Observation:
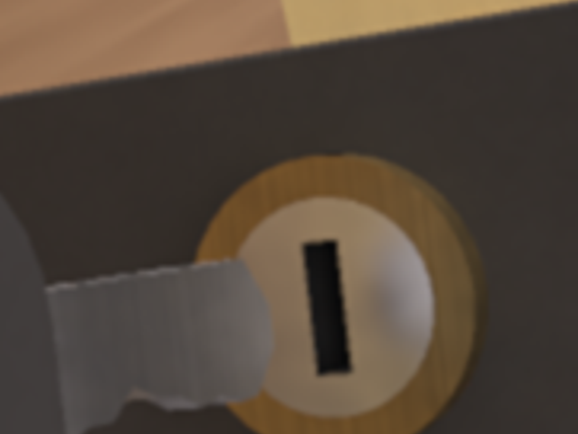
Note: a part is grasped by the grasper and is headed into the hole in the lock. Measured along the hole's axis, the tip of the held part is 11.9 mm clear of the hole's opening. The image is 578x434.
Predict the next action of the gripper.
It's lined up and straight, so push it straight in.
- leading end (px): (255, 327)
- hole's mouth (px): (327, 307)
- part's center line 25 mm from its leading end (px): (42, 379)
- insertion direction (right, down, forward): [0.45, -0.07, 0.89]
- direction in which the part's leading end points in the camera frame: [0.45, -0.07, 0.89]
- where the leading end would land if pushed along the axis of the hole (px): (328, 309)
